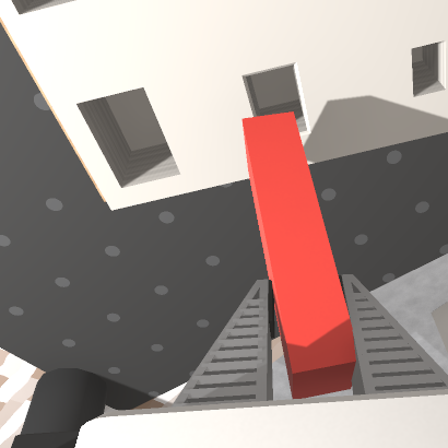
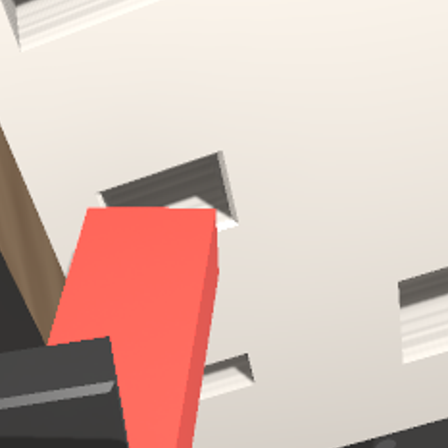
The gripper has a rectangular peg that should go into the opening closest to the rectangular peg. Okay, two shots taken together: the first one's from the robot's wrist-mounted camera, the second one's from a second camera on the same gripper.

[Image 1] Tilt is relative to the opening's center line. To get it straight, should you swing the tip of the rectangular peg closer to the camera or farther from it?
farther
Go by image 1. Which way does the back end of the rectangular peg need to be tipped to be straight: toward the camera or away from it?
The back end needs to be tipped toward the camera.
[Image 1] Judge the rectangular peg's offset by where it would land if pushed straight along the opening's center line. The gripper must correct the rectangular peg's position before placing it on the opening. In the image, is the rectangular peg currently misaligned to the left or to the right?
To the left
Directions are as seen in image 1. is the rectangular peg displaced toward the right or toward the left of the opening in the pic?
toward the left
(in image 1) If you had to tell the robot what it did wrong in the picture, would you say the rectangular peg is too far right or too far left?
I'd say it's too far left.
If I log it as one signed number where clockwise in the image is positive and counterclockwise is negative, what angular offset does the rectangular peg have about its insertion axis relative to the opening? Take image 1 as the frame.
9°
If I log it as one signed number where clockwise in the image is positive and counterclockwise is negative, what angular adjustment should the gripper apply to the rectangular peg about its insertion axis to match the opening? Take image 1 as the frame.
-9°
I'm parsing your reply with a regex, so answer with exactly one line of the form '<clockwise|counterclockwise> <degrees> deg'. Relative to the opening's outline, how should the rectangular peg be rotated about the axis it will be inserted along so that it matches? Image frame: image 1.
counterclockwise 9 deg
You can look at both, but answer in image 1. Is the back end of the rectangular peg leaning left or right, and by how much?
Right, 3°
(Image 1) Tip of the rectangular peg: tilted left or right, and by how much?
Left by 3°
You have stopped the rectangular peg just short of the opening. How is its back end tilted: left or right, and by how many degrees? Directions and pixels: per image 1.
Right, 3°
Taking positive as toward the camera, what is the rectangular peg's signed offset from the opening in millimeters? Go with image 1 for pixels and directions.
-5 mm
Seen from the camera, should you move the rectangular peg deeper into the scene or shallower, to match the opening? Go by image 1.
Shallower
